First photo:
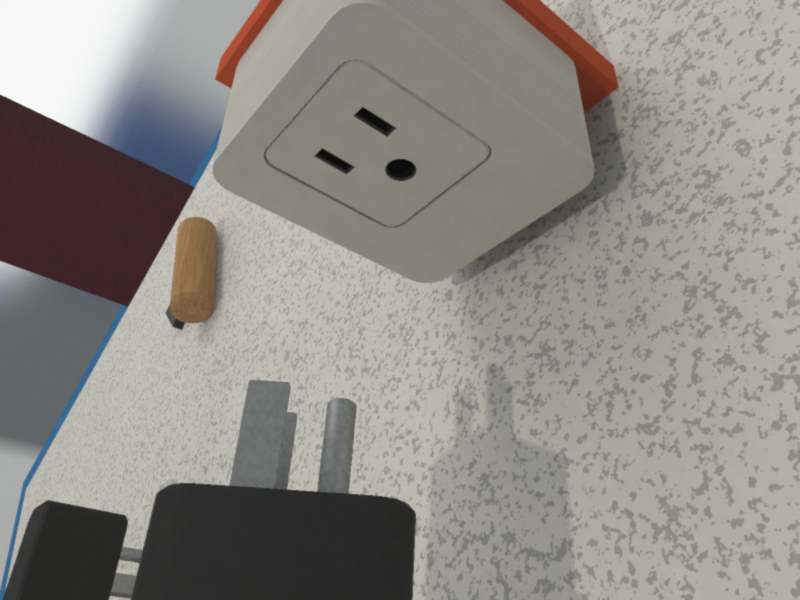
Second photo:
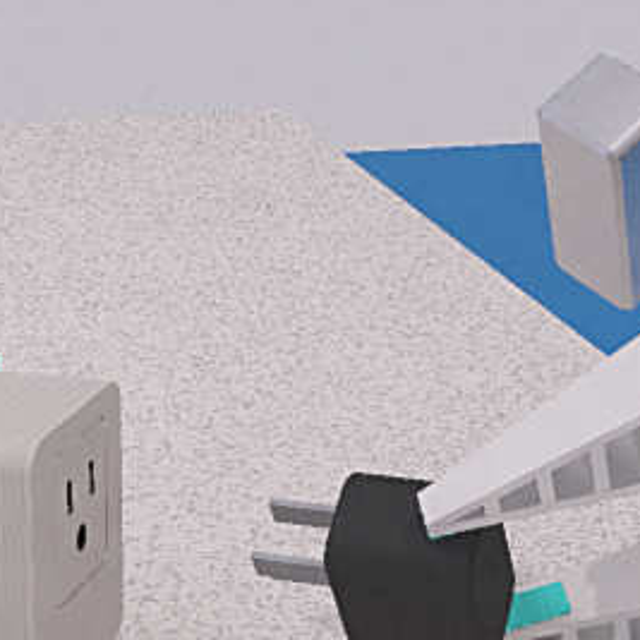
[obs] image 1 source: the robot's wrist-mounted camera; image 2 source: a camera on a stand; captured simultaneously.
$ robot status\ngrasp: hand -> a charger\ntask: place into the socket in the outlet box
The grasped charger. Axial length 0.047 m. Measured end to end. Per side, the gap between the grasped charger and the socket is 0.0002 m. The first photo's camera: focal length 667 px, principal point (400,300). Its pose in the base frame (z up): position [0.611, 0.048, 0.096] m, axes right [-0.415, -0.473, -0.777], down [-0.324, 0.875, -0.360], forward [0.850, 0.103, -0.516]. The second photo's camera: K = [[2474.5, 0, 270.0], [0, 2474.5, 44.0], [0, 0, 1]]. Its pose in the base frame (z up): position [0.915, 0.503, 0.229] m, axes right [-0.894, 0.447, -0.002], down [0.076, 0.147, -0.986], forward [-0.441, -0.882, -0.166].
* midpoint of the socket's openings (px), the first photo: (376,155)
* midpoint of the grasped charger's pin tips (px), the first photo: (306,399)
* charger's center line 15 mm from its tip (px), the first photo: (293,492)
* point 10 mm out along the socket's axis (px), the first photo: (374,195)
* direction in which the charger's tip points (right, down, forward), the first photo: [0.05, -0.86, 0.51]
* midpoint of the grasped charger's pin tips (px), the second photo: (267,550)
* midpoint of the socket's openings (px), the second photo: (81,510)
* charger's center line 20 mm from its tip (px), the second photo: (363,563)
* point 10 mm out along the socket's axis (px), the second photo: (125,515)
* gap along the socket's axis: 45.4 mm
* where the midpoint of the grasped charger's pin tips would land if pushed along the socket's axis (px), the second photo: (56,527)
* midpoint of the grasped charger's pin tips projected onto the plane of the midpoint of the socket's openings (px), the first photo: (329,191)
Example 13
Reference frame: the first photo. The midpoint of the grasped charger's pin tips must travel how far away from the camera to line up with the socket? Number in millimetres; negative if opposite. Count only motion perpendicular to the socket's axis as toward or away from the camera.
-11.2
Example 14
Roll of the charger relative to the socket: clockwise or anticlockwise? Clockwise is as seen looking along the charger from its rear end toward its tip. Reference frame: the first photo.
anticlockwise
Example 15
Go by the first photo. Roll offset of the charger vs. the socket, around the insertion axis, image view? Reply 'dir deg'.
ccw 36
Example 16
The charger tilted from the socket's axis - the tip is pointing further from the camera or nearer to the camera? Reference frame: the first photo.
nearer
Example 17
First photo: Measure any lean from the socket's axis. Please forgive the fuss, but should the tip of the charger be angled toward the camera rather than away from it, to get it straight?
No
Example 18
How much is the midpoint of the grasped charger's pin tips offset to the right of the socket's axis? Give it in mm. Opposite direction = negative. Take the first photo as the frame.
-8.5
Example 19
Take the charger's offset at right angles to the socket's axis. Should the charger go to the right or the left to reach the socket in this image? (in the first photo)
The right
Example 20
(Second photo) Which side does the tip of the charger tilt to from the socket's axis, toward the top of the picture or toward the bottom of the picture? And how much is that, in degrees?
up, 1°
